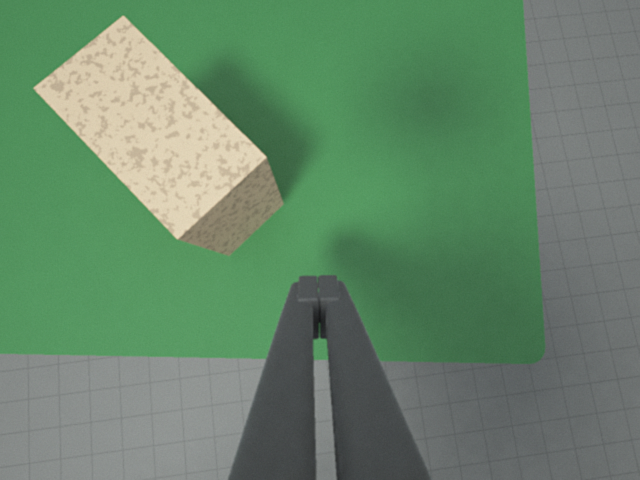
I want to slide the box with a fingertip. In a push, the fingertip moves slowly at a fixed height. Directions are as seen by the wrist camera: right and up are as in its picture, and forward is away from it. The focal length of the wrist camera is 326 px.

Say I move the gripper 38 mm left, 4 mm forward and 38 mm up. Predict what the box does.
It slides along with almost no turn.

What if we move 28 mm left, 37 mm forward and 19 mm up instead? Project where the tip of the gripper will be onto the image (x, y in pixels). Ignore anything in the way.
(259, 240)

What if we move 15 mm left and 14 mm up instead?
(276, 254)

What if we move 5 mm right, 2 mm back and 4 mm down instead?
(331, 307)

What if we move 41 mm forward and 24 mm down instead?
(318, 329)
